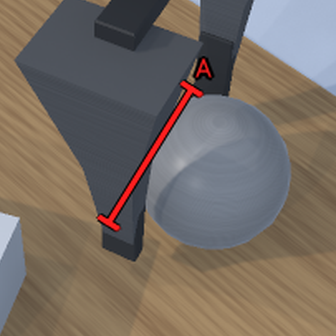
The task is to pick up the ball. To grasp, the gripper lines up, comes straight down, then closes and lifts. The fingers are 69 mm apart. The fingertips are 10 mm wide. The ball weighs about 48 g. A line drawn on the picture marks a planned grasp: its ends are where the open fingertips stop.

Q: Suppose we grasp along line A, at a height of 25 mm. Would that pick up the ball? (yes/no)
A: no
